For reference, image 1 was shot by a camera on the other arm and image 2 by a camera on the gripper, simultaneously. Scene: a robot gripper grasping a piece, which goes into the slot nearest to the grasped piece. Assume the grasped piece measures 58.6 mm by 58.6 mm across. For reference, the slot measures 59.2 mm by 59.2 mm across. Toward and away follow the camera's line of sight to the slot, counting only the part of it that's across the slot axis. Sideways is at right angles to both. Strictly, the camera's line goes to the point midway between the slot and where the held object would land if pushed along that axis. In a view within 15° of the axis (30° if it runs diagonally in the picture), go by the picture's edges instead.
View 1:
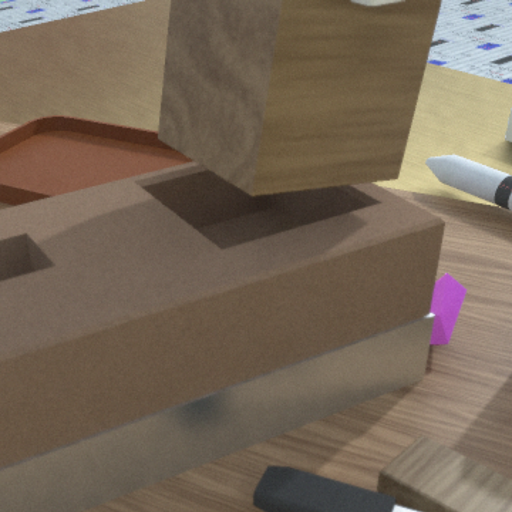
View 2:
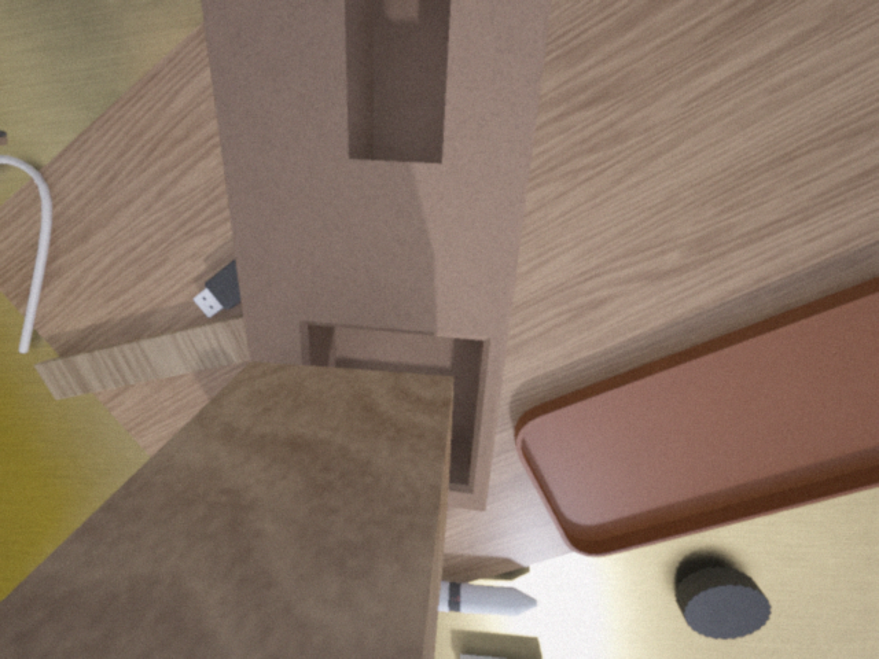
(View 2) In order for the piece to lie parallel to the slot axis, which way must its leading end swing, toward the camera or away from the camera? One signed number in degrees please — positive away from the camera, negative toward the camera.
8
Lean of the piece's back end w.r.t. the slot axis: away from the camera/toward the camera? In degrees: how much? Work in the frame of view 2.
Away, 8°
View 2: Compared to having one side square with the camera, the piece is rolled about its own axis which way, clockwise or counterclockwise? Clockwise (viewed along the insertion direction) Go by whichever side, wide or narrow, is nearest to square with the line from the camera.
Counterclockwise
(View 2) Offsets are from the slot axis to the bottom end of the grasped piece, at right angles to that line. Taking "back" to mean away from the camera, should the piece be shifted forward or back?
forward
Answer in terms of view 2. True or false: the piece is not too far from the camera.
False
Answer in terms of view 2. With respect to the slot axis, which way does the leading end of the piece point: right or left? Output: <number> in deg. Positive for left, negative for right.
4
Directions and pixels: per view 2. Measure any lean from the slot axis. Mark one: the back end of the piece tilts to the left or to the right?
right
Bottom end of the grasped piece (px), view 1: (273, 159)
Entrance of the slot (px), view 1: (252, 191)
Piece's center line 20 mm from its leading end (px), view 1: (283, 99)
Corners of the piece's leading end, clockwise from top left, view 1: (157, 139), (291, 129), (397, 179), (251, 196)
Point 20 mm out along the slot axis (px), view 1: (253, 137)
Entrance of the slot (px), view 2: (391, 412)
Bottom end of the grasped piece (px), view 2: (359, 443)
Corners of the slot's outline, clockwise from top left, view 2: (304, 326), (484, 342), (468, 489), (315, 470)
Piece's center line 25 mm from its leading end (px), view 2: (330, 515)
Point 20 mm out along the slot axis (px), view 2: (376, 449)
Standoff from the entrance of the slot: 13.8 mm
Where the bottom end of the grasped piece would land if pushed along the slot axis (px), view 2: (371, 419)
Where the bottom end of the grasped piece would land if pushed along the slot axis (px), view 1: (272, 196)
